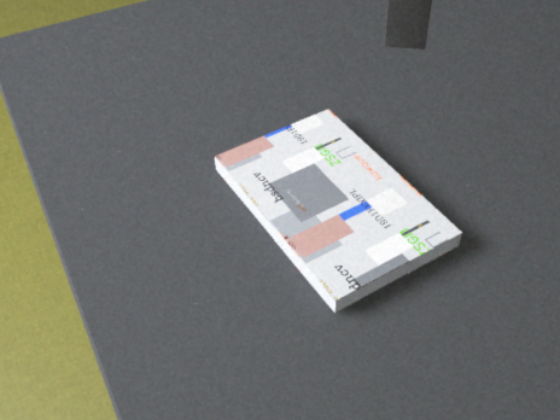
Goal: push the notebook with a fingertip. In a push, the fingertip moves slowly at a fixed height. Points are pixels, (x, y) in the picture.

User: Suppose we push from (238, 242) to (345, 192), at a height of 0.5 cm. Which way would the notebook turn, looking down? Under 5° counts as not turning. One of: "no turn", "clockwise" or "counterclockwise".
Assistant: no turn

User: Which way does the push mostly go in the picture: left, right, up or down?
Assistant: right
